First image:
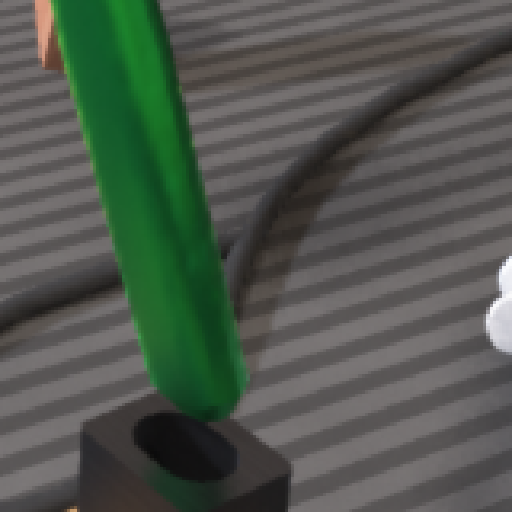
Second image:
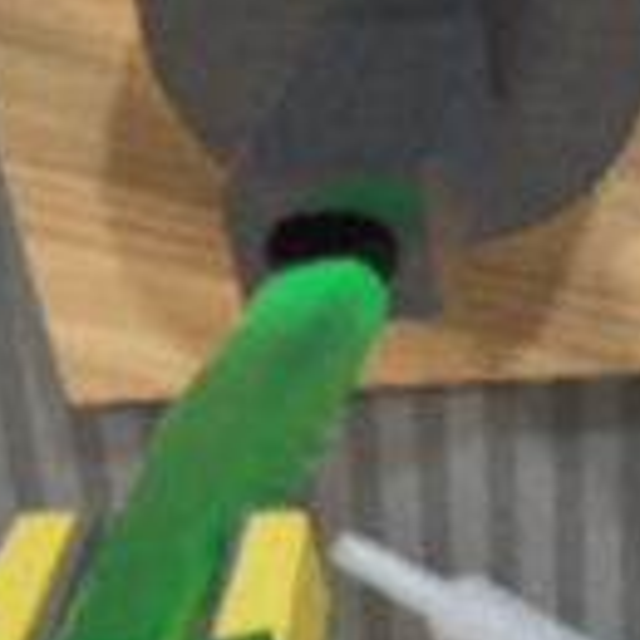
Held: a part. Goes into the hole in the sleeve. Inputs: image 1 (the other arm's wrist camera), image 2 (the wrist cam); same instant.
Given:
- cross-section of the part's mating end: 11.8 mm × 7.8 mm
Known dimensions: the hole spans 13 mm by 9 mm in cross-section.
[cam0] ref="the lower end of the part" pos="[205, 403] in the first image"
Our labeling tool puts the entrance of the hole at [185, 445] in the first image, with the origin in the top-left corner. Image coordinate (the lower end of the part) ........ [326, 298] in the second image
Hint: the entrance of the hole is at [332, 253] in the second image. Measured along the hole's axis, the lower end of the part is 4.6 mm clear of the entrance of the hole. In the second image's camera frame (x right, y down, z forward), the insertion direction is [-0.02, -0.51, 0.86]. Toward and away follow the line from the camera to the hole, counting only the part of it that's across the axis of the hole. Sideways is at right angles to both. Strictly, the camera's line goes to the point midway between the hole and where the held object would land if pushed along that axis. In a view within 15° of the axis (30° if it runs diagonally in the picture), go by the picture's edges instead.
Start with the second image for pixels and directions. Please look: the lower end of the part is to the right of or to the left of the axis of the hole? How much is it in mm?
Right, 1 mm

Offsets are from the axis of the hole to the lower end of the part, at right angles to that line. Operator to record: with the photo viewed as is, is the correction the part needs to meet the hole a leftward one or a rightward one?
Leftward

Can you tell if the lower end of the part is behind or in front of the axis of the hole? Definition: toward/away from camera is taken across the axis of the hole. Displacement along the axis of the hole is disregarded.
Behind

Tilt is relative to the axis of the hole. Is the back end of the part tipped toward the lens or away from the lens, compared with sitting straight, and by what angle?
Toward the lens, 16°

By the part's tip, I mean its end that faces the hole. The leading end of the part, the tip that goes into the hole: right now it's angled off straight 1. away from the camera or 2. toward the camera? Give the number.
1

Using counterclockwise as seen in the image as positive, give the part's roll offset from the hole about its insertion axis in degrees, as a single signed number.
7

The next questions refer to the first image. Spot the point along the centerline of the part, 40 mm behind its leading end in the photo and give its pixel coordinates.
[126, 92]

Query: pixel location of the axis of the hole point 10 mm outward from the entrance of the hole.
[191, 369]

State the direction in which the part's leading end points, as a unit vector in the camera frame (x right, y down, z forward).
[0.25, 0.84, 0.48]

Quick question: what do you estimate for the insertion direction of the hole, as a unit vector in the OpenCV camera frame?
[-0.01, 0.89, 0.45]

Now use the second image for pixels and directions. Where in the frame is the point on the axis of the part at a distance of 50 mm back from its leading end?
[235, 447]

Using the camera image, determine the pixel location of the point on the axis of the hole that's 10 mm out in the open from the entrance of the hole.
[310, 301]

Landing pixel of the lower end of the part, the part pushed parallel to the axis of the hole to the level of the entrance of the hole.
[336, 276]

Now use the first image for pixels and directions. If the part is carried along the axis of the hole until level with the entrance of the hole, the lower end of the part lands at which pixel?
[202, 438]

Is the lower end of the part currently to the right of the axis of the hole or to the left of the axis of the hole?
Right
